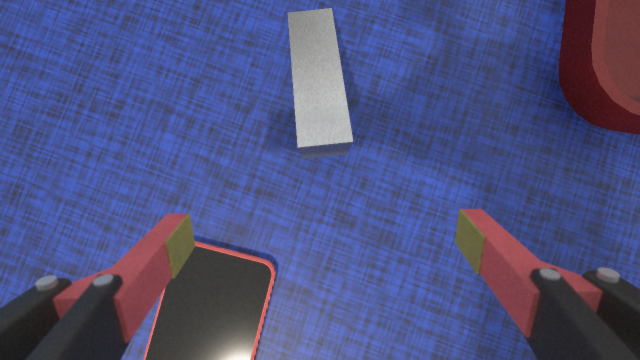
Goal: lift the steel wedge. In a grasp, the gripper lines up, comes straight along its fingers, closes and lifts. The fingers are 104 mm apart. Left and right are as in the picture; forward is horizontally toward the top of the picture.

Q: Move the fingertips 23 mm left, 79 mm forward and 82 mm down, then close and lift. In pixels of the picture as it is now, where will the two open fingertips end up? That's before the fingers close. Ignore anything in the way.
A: (207, 100) and (368, 97)

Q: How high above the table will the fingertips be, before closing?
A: 26 mm

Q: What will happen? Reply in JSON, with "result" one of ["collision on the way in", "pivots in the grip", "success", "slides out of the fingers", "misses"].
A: {"result": "success"}

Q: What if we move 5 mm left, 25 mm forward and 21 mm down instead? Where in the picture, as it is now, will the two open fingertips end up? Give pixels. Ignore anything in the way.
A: (199, 171) and (426, 167)
